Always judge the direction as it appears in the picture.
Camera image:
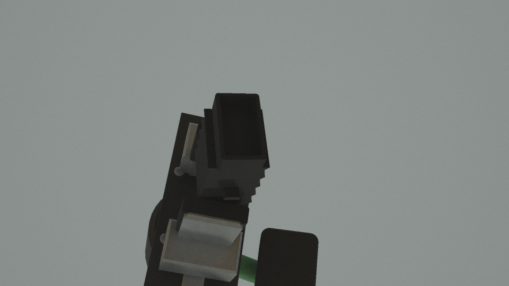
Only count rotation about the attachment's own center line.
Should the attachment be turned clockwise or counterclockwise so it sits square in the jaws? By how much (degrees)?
clockwise, 13 degrees
